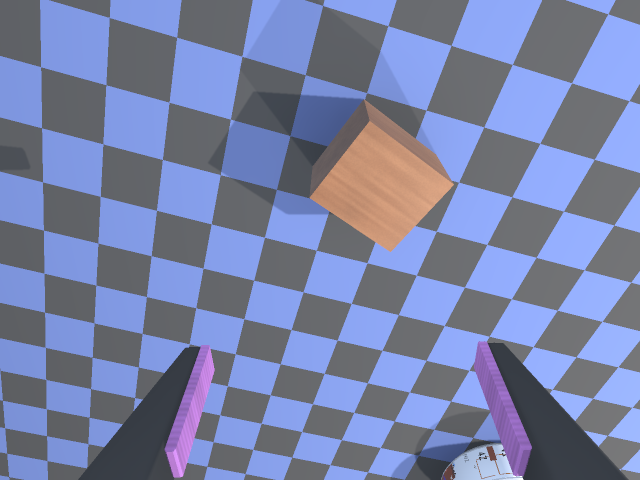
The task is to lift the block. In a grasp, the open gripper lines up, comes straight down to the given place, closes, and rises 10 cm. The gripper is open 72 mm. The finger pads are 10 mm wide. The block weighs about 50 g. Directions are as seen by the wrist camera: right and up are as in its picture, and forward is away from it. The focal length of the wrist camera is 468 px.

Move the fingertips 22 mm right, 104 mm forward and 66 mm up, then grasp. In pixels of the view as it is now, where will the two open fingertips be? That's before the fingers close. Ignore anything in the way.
(304, 172) and (450, 168)

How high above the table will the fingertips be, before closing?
14 mm

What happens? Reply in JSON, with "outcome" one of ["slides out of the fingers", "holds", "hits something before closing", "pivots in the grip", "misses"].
{"outcome": "holds"}

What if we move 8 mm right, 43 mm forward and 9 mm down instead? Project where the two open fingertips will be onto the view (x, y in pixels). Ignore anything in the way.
(261, 352) and (457, 350)

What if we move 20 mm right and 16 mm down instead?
(285, 416) and (549, 414)

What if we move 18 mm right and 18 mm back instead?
(269, 376) and (577, 372)
